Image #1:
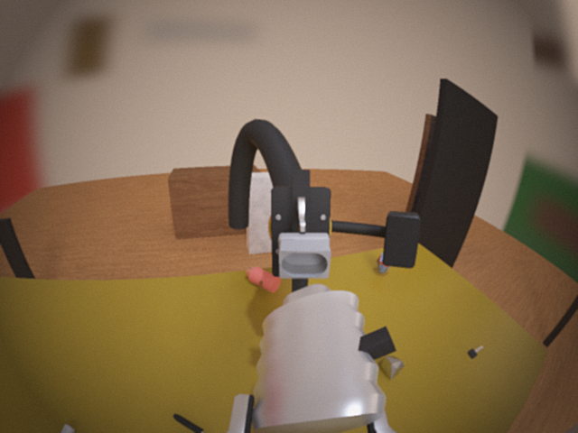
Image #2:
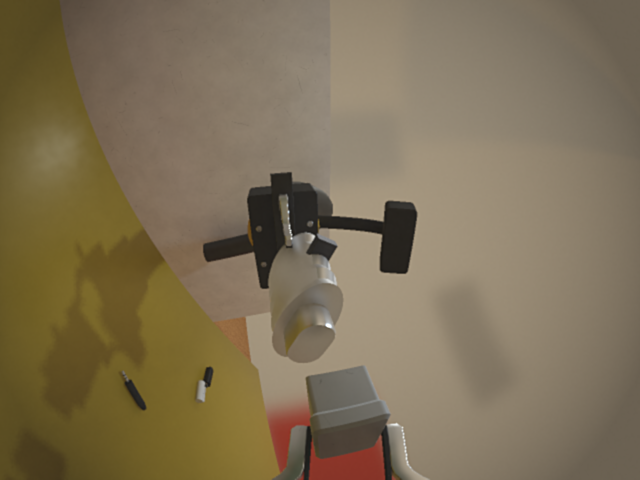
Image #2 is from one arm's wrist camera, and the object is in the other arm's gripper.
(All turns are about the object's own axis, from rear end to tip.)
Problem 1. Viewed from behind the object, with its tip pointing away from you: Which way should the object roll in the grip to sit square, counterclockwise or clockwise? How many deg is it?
30° clockwise
